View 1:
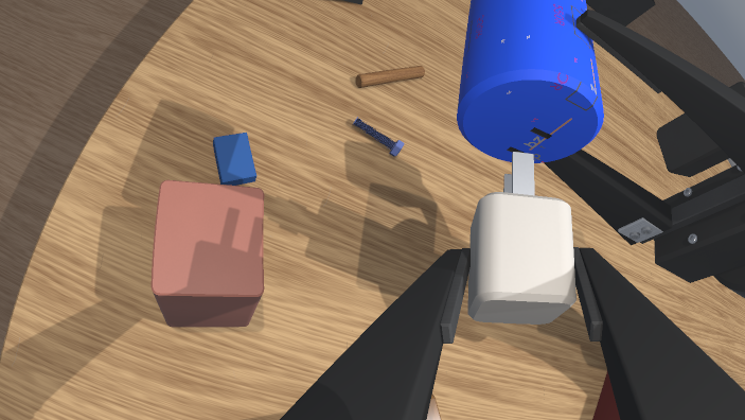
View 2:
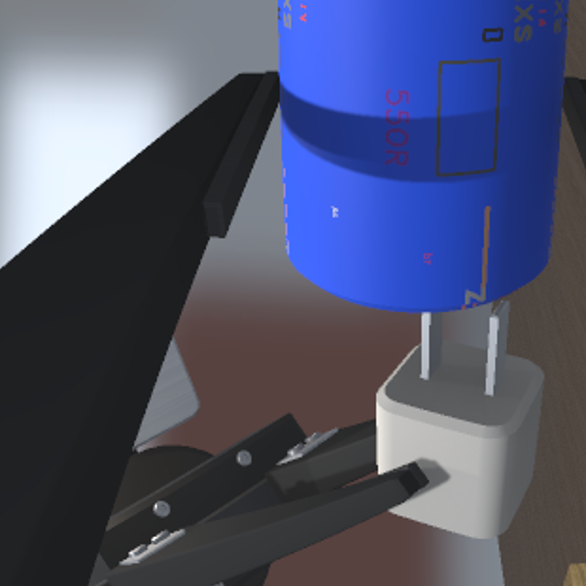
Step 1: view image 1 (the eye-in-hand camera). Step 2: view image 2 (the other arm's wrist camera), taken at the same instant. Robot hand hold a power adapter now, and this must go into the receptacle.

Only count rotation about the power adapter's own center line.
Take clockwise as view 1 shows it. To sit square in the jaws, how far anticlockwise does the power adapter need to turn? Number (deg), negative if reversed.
13.2
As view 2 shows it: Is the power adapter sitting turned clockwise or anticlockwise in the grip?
anticlockwise
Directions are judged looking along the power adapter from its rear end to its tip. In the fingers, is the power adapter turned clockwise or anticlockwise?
clockwise
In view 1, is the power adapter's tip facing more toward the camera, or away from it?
away
